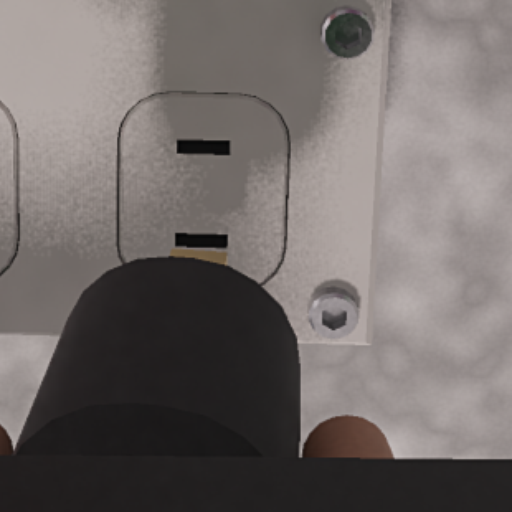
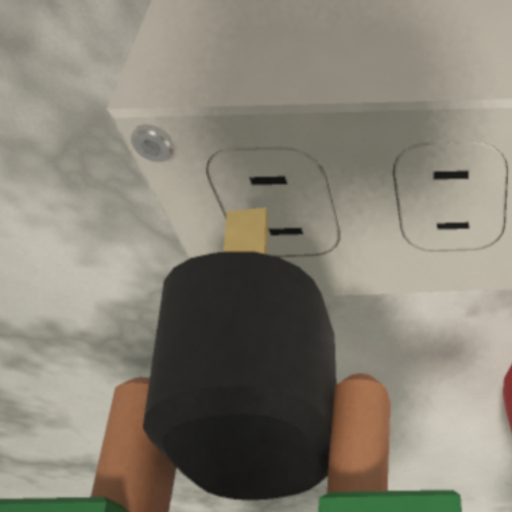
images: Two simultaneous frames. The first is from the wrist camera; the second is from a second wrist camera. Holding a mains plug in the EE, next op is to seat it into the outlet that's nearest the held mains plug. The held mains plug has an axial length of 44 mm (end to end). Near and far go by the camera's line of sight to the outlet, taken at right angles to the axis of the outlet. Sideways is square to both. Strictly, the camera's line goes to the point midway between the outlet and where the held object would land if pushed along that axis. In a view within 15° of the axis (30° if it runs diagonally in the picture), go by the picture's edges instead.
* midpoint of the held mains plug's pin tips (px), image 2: (259, 239)
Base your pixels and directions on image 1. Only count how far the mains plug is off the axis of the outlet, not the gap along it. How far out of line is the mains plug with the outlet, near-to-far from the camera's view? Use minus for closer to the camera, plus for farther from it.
+6.5 mm
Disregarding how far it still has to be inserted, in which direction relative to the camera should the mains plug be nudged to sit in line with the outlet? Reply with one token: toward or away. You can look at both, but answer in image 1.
toward
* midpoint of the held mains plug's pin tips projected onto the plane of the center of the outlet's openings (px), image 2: (269, 180)
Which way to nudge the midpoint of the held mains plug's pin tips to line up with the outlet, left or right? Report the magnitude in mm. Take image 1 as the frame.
0.3 mm right
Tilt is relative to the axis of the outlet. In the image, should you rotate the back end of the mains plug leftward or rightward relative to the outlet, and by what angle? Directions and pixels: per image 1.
Rightward, 5.3°
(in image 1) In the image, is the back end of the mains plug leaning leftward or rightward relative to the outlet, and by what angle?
Leftward, 5.3°
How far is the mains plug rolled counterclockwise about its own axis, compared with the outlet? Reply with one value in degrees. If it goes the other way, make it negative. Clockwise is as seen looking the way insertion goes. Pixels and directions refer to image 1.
0.0
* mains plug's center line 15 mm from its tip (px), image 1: (183, 385)
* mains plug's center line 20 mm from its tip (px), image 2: (255, 329)
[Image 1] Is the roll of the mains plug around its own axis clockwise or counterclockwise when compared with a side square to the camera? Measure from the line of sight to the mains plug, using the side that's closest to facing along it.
counterclockwise
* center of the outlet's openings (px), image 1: (202, 194)
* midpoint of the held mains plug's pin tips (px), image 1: (198, 306)
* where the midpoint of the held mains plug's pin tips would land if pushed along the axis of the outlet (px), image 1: (199, 241)
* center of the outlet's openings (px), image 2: (277, 207)
